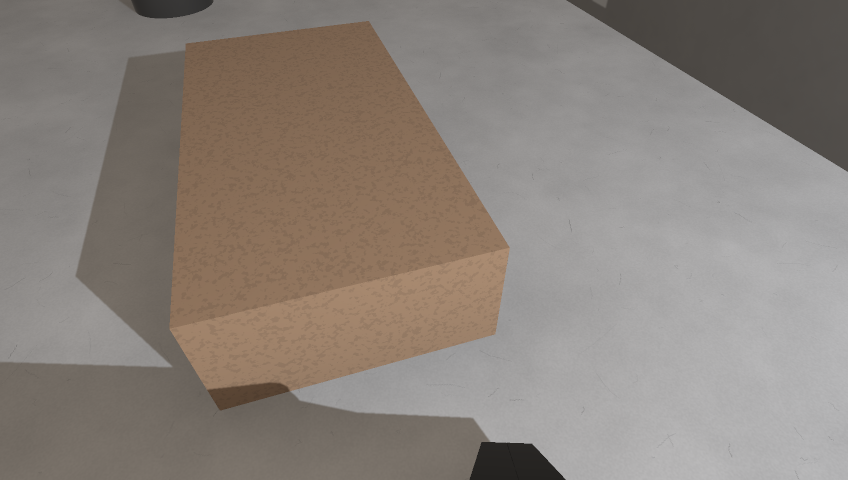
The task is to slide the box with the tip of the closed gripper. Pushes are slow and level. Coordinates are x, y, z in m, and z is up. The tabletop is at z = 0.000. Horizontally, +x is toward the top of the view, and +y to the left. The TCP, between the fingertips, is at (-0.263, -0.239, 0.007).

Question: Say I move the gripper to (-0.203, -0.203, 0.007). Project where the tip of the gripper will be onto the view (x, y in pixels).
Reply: (387, 292)

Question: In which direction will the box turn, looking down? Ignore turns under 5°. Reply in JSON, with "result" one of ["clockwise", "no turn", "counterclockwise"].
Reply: {"result": "no turn"}

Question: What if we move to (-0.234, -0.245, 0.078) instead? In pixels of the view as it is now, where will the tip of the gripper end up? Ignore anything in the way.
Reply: (552, 196)
